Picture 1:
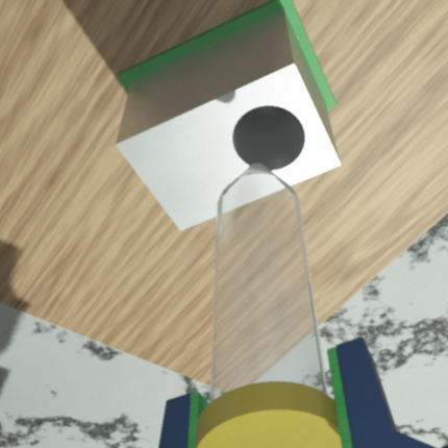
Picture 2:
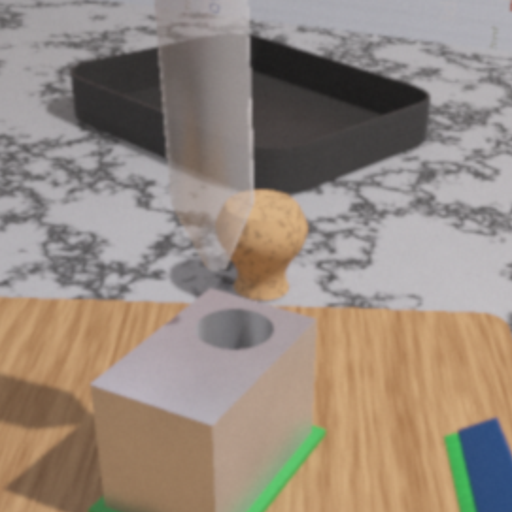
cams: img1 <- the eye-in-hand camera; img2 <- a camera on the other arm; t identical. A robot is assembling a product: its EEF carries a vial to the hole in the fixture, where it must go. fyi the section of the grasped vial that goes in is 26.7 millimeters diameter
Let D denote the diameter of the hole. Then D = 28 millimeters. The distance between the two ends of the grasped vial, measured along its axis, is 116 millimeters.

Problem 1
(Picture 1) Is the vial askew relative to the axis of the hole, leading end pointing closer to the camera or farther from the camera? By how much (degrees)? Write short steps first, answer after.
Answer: Leading end at [257, 171]
50 mm back along its center line: [261, 261]
If it were straight, that would be at [263, 265]
The difference has a component of 4.9 px closer to the camera
At about 2.62 px/mm, that's 4.9 / 2.62 = 1.9 mm
Its tail end leans asin(1.9 / 50) = 2° that way, so its leading end points farther from the camera
Final answer: 2 deg farther
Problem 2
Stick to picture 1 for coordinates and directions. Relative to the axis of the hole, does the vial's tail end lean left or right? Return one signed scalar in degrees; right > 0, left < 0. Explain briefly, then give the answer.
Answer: Leading end at [257, 171]
50 mm back along its center line: [261, 261]
If it were straight, that would be at [263, 265]
The difference has a component of 0.7 px left
At about 3.47 px/mm, that's 0.7 / 3.47 = 0.2 mm
Its tail end leans asin(0.2 / 50) = 0° that way
Final answer: 0
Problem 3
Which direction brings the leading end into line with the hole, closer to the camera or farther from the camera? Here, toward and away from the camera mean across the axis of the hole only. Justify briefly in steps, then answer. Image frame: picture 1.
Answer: Picture 1: leading end at [257, 171], hole at [269, 139]
Picture 2: leading end at [216, 266], hole at [234, 328]
Let g be the gap along the axis, d the offset away from picture 1's camera, and s the offset to the right in picture 1
s ≈ -5.4 mm
In picture 1 it looks 10.5 mm out along the axis: 0.5 g + 0.87 d + 0.02 s = 10.5
In picture 2 it looks 21.4 mm out along the axis: 0.85 g - 0.42 d + 0.32 s = 21.4
Solving: g = 25.9 mm, d = -2.7 mm
Final answer: farther
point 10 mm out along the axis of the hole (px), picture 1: [270, 153]
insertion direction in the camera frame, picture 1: [-0.12, -0.69, 0.71]
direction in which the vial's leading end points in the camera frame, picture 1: [-0.11, -0.66, 0.74]
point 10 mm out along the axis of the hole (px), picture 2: [234, 304]
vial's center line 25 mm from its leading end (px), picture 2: [212, 198]
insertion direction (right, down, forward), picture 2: [-0.08, 0.82, 0.56]
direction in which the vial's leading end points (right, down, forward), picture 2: [-0.05, 0.84, 0.54]
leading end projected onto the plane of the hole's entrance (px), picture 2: [218, 330]
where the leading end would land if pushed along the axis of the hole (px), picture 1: [254, 133]
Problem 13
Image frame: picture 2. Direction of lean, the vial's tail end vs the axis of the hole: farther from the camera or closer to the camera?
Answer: farther
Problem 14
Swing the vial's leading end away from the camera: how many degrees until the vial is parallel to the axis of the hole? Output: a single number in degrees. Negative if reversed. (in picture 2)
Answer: 2
